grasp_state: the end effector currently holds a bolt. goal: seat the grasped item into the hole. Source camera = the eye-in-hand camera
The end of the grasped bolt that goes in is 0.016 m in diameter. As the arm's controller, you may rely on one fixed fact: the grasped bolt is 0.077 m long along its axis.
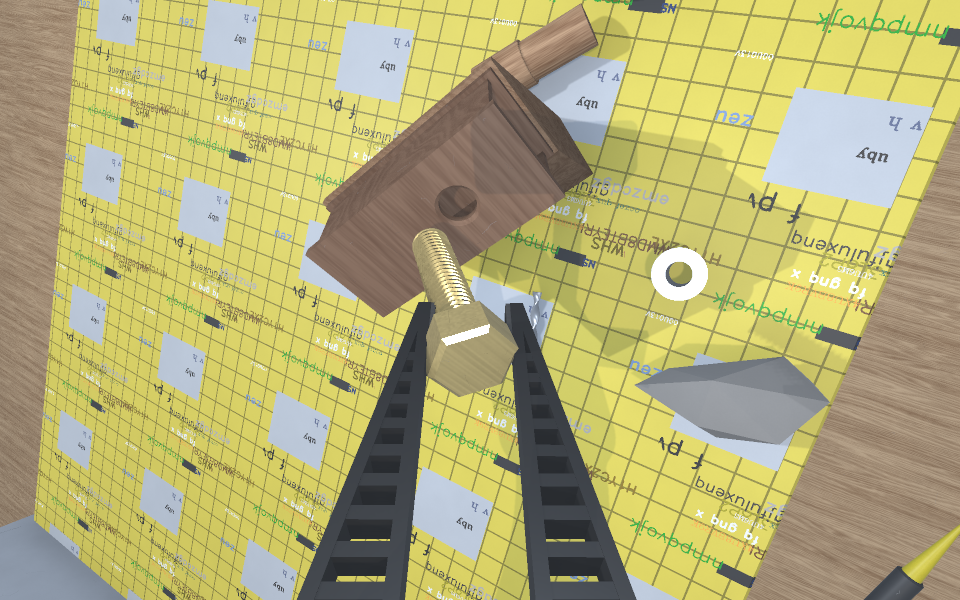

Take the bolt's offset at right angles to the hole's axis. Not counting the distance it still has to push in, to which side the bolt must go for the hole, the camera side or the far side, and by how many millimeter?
To the camera side, 5.1 mm.
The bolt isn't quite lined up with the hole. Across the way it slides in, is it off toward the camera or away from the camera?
away
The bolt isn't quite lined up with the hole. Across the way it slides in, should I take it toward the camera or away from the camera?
toward
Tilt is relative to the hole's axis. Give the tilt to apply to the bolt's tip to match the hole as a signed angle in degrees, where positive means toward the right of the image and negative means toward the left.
+13°
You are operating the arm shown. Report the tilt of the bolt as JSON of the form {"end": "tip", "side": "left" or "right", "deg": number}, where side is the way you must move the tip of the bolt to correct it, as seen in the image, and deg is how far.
{"end": "tip", "side": "right", "deg": 13}
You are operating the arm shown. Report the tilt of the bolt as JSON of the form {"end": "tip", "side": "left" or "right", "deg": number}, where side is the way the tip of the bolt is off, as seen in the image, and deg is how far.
{"end": "tip", "side": "left", "deg": 13}
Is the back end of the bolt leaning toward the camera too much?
Yes
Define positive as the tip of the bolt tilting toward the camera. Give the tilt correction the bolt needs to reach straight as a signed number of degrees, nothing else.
7
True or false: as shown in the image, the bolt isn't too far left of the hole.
False
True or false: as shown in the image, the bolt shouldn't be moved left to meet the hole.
True
